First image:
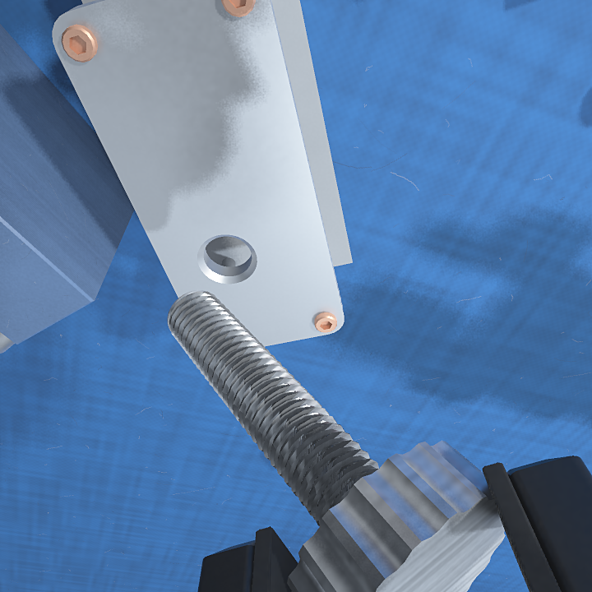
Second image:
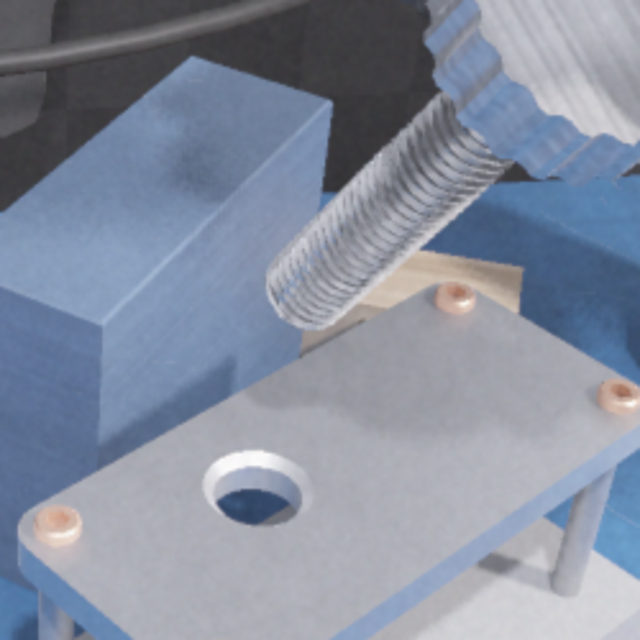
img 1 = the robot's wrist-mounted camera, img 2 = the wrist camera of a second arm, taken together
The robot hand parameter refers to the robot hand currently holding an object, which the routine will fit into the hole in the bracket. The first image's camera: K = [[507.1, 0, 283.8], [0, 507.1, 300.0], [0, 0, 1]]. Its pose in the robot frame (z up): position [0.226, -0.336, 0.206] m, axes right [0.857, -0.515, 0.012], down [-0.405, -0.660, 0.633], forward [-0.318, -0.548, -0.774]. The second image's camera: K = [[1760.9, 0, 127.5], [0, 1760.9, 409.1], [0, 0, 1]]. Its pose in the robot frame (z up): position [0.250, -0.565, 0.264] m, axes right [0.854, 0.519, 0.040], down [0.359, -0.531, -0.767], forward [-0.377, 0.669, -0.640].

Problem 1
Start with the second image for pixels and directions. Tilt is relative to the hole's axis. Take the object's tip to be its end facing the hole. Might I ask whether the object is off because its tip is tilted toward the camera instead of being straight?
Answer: No
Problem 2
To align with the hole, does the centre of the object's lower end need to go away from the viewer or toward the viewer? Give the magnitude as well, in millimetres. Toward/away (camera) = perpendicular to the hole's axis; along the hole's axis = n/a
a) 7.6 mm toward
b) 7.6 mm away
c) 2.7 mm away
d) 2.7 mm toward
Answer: a
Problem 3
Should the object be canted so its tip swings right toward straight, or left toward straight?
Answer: Right
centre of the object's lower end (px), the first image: x=192, y=313
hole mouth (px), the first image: x=227, y=260
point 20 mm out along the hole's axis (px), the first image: x=220, y=309
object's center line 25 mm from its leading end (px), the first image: x=252, y=383
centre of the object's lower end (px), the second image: x=303, y=291
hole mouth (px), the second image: x=258, y=488
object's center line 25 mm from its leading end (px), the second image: x=393, y=206
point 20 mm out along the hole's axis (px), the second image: x=271, y=378
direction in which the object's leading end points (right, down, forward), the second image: [-0.35, 0.36, 0.86]
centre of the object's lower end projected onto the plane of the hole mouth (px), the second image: x=282, y=455
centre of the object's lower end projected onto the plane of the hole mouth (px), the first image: x=207, y=238
